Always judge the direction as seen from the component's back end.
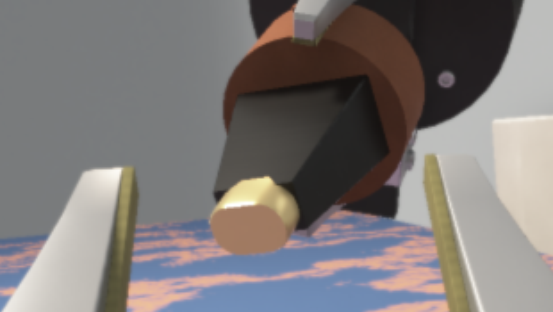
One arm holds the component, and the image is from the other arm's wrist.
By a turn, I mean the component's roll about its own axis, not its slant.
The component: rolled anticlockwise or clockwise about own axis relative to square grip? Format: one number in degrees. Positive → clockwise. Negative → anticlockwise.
19
